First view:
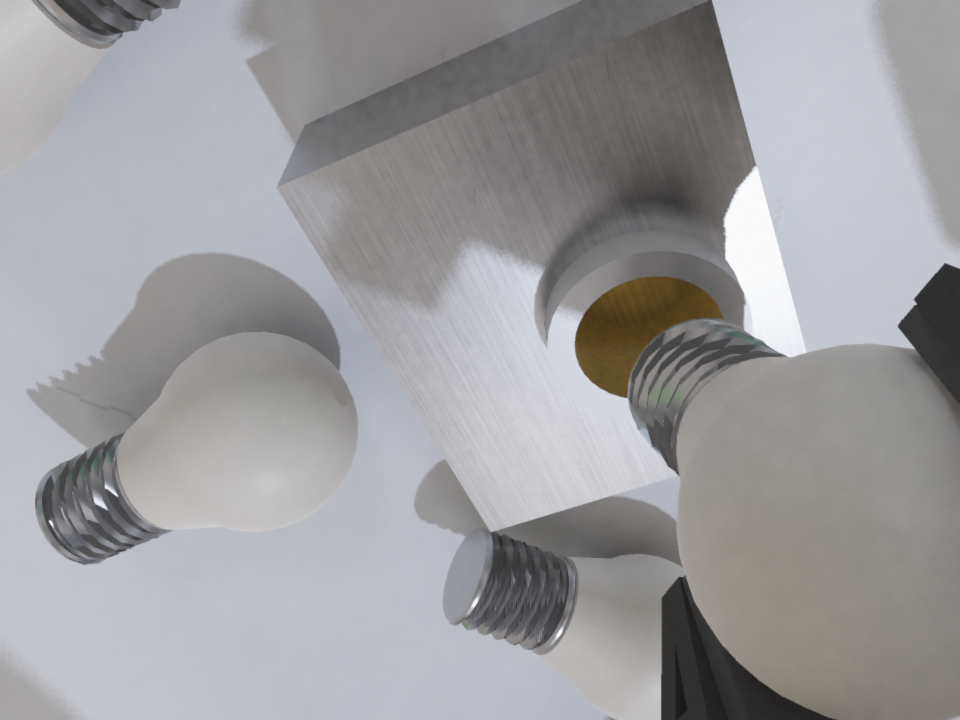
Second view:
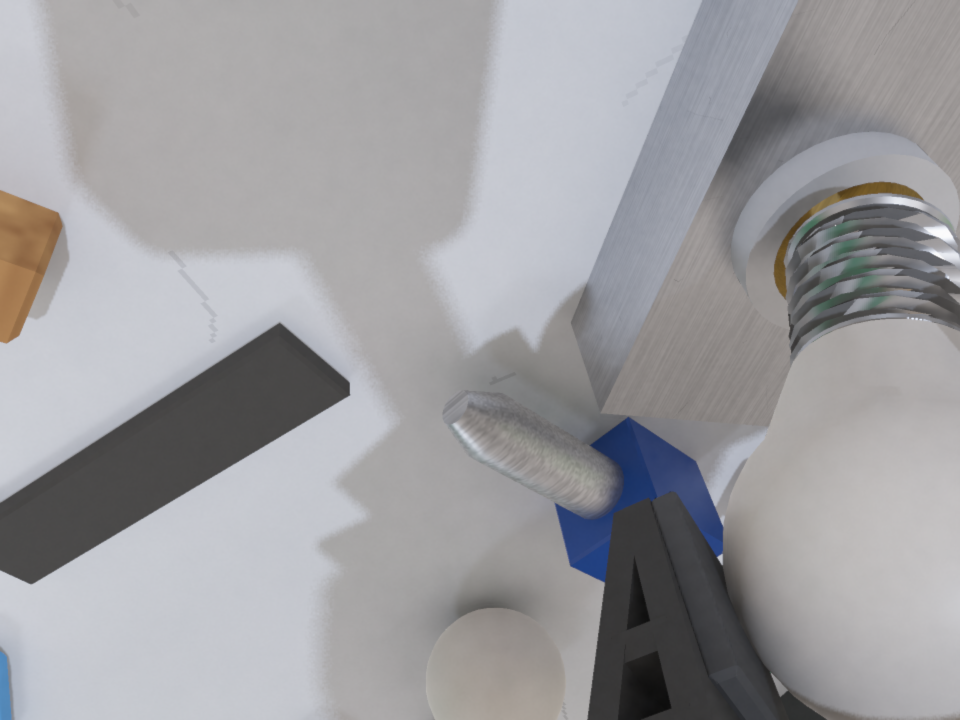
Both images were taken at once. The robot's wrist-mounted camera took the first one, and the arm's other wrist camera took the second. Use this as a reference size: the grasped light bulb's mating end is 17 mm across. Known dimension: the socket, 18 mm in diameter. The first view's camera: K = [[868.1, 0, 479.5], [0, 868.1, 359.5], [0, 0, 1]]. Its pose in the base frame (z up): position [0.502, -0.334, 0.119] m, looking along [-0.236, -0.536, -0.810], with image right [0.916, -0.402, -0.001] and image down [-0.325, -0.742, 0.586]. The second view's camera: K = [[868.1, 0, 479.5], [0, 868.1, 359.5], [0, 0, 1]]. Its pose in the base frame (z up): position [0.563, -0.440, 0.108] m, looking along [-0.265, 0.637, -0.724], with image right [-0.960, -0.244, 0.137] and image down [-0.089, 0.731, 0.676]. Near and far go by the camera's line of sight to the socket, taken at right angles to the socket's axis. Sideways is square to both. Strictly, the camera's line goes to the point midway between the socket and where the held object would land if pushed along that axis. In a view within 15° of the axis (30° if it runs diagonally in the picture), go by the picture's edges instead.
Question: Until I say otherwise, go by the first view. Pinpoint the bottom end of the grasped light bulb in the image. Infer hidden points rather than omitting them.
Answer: (694, 385)
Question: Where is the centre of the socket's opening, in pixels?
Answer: (649, 340)
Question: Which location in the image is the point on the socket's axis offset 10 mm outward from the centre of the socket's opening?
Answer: (663, 392)
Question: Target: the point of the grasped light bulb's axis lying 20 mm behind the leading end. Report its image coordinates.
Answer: (773, 452)
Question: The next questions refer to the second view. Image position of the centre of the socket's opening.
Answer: (851, 250)
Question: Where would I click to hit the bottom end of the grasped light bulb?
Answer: (868, 250)
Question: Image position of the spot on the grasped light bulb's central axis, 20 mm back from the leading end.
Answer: (887, 404)
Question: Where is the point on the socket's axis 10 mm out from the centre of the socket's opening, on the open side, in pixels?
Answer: (893, 305)
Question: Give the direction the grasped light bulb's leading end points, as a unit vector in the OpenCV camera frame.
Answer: [0.18, -0.78, 0.60]
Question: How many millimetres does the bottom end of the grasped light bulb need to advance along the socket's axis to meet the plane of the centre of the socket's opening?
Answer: 5.9 mm
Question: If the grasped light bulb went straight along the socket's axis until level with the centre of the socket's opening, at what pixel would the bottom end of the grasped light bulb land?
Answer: (844, 218)
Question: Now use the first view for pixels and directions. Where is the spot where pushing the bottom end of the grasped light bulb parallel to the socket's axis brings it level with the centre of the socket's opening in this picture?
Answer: (684, 355)
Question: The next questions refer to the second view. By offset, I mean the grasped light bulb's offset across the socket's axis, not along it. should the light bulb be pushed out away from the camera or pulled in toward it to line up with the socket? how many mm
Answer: pushed out away from the camera, 4.8 mm
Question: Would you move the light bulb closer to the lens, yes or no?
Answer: No
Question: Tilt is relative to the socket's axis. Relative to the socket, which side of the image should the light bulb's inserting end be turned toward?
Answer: Left
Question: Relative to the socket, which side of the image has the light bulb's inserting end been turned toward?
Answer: Right
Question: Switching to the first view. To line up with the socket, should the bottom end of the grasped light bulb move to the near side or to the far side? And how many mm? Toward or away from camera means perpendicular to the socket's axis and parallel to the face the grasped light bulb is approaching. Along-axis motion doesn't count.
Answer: 3.6 mm to the near side
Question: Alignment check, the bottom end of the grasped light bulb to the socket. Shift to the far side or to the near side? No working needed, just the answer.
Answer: near side
